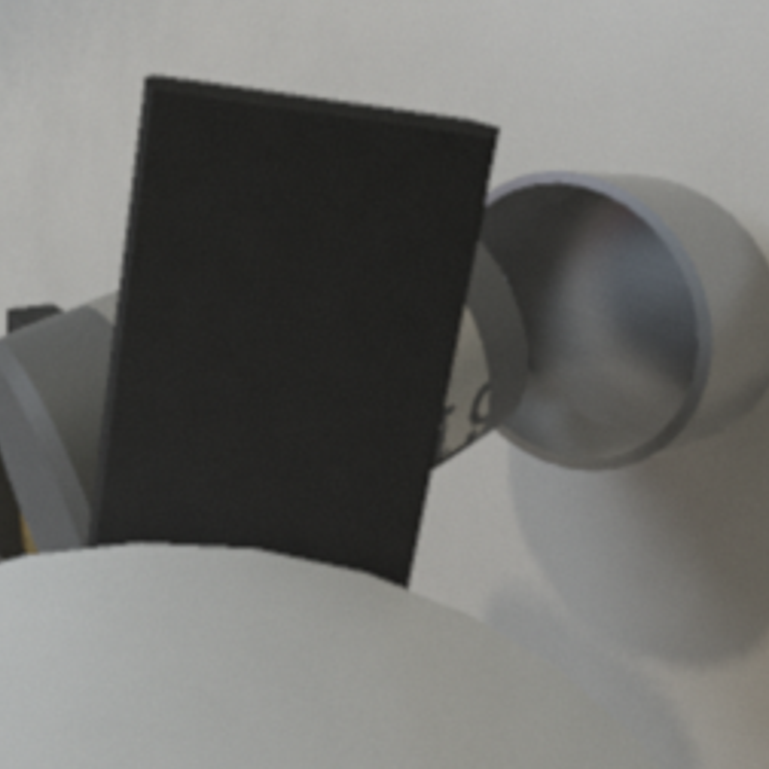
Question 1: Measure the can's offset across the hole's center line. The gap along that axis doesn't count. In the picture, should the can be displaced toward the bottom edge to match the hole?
Yes
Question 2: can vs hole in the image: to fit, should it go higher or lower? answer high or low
low
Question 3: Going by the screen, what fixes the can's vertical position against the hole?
Bring it lower
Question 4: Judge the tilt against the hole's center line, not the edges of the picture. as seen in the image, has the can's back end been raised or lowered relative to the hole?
it's been lowered.
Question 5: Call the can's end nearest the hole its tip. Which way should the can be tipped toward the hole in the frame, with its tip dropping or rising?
dropping
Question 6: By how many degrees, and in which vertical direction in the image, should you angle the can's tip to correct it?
16° down
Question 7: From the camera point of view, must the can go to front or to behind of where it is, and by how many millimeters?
To front, 9 mm
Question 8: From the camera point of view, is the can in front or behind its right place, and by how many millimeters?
Behind, 9 mm
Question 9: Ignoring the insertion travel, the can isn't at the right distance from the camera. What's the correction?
Bring it closer to the camera.
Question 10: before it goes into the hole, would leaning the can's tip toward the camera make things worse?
yes
